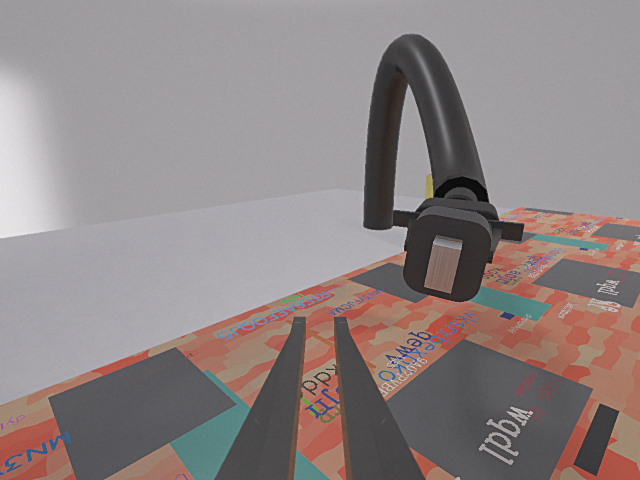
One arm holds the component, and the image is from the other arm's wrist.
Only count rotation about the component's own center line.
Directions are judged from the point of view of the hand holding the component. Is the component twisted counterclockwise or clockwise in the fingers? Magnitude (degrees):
5° counterclockwise
